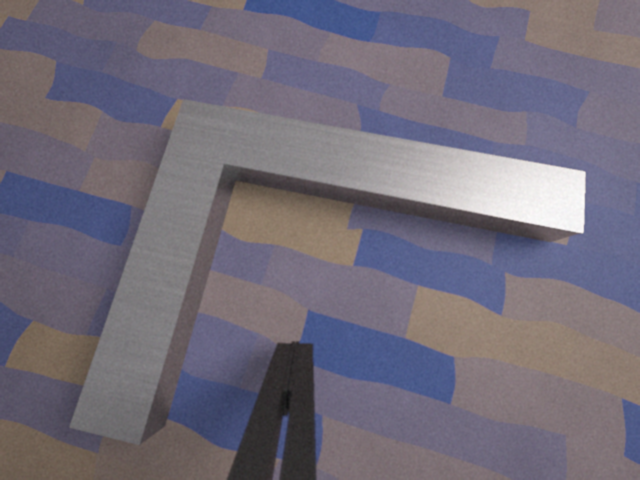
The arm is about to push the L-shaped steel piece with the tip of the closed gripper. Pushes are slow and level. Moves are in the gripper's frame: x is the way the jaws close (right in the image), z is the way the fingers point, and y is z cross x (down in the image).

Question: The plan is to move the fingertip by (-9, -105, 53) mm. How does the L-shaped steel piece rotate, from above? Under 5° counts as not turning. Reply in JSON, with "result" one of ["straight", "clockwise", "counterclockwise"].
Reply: {"result": "straight"}
